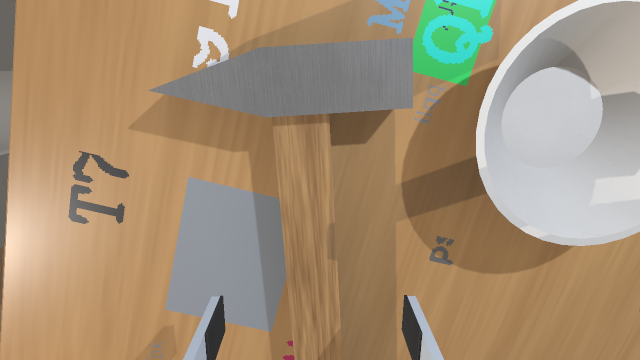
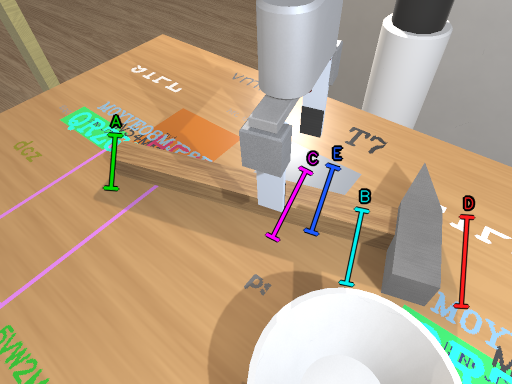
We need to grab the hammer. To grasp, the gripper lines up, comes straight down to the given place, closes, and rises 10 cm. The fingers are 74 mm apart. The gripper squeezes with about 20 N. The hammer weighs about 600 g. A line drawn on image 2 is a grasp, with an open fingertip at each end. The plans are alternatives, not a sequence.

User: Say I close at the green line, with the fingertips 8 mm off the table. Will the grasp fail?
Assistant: Yes.

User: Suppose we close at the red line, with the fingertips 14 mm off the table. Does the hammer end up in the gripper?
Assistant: No
